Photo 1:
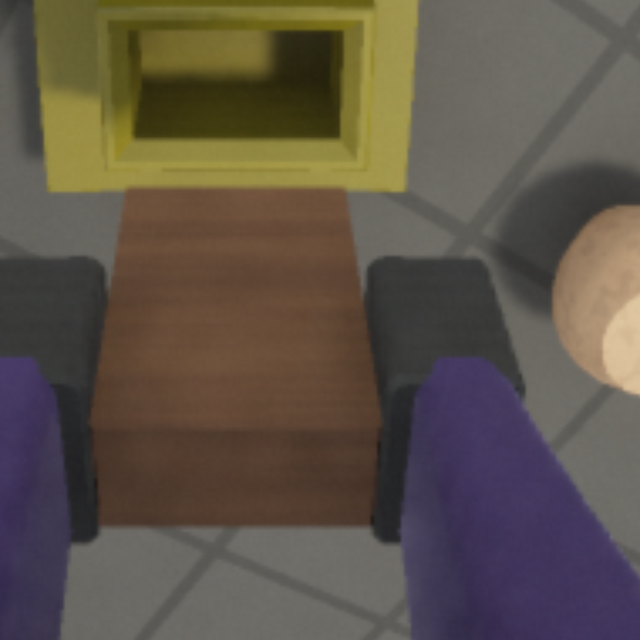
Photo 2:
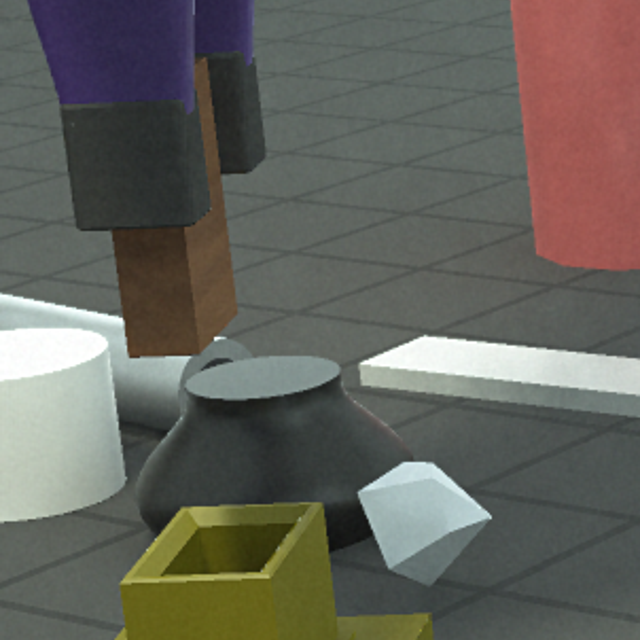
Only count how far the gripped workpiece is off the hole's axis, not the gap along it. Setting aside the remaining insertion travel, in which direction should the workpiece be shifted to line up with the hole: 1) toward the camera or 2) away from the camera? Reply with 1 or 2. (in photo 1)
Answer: 1
